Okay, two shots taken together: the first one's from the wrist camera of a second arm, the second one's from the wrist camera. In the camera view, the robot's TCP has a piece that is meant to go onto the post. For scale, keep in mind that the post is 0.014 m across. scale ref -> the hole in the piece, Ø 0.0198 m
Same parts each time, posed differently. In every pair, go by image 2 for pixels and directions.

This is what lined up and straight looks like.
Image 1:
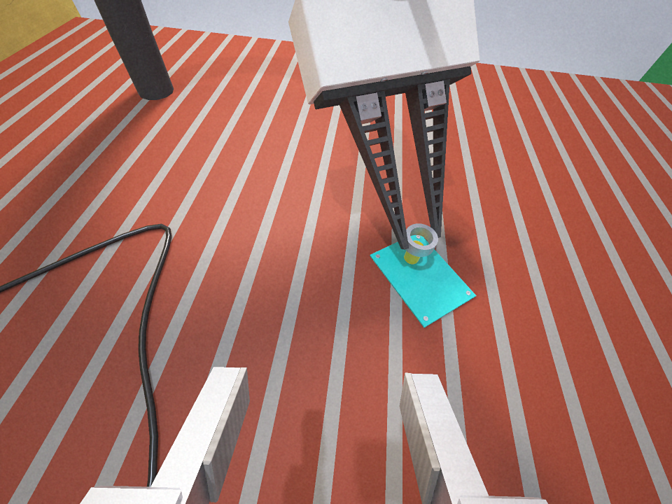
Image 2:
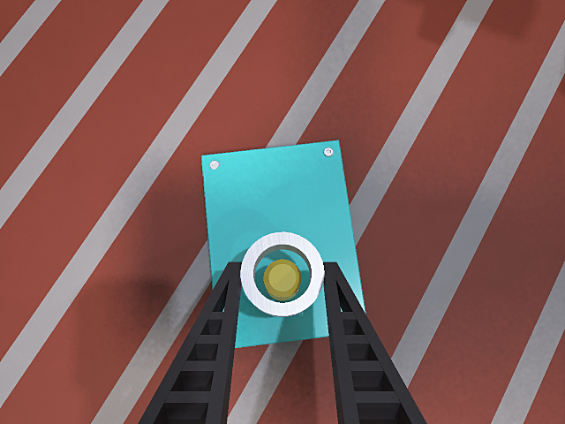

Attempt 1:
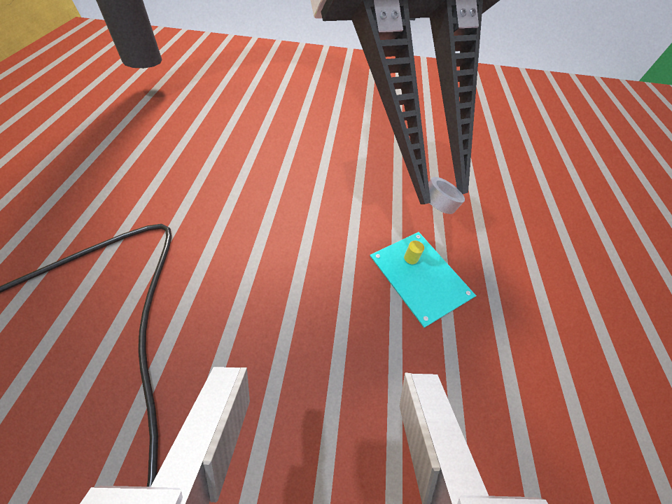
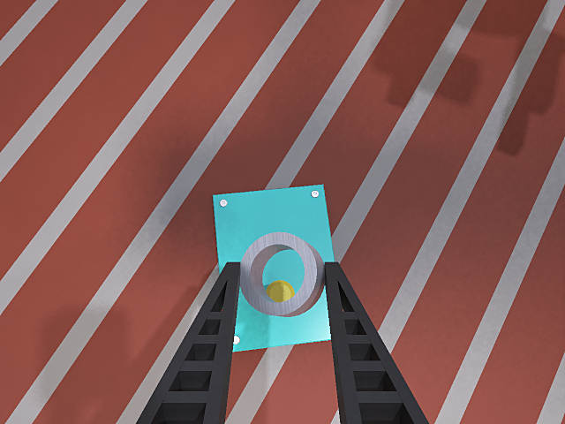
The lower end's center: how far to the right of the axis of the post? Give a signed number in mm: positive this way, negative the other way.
0
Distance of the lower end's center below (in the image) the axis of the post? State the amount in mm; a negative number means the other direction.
0
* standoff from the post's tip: 56 mm

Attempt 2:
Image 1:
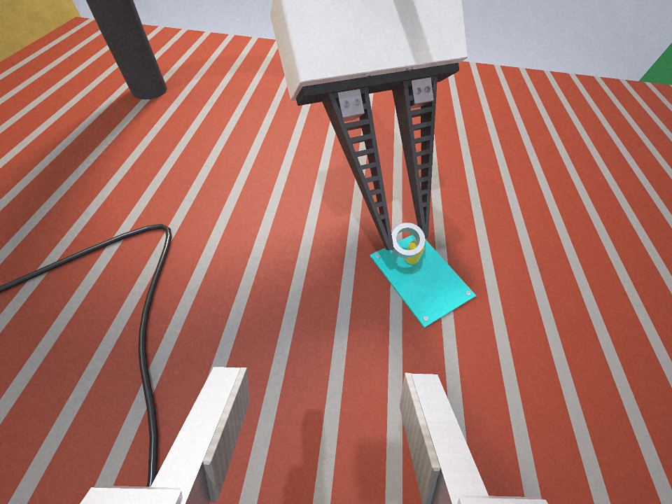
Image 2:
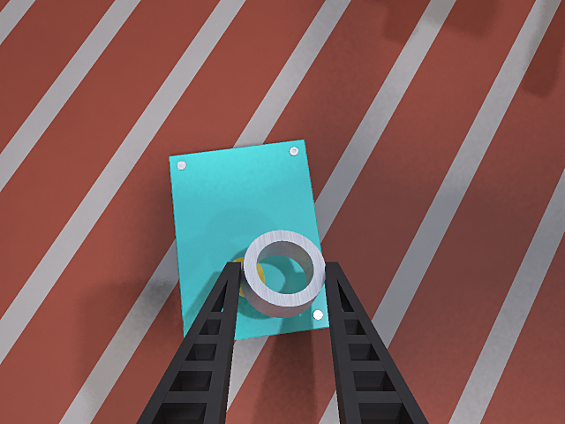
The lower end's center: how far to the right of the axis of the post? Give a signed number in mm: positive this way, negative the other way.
+13
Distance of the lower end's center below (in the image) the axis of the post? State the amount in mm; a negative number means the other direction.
+3
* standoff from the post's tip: 7 mm

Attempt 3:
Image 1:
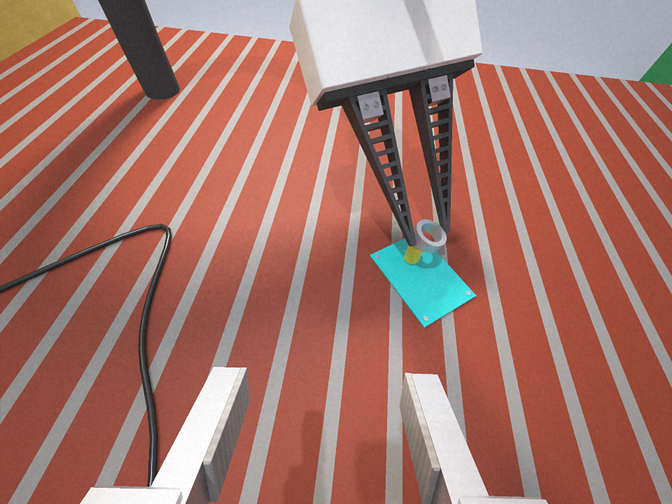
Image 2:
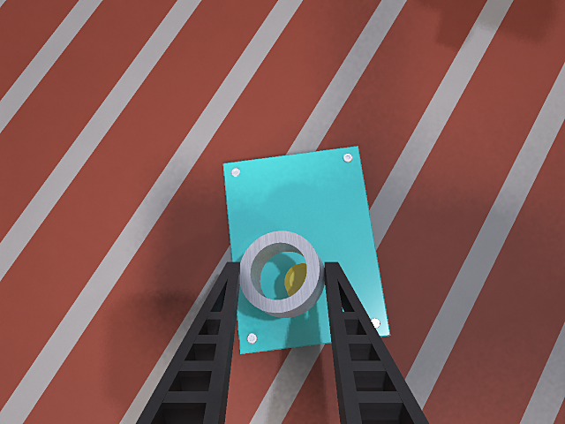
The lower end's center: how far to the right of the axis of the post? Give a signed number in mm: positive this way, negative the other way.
-6
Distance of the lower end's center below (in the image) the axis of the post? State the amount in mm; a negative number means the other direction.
0
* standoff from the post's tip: 6 mm

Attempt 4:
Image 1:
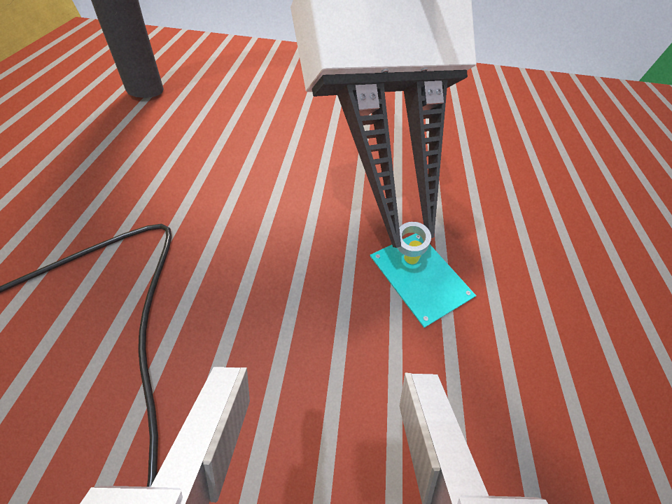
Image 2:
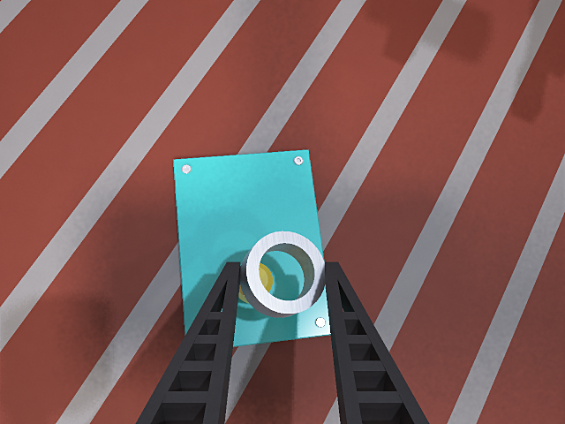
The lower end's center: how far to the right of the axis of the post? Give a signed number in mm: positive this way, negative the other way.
+8
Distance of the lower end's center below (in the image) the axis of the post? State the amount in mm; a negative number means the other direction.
0
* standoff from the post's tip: 8 mm

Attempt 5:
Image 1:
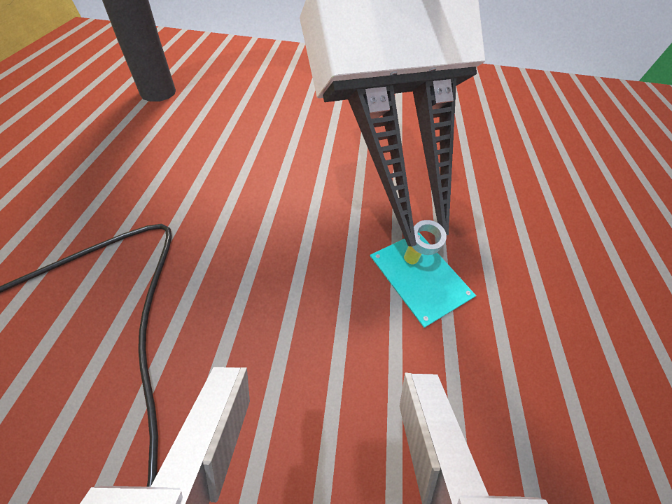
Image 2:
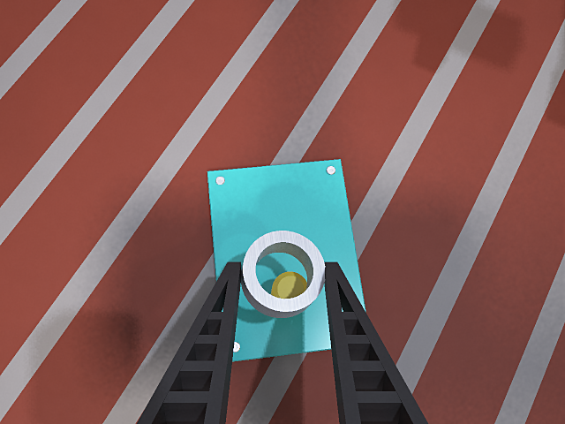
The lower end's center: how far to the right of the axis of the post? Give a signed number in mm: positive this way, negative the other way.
-4
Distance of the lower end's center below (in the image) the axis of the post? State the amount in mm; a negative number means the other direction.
-2
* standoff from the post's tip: 8 mm
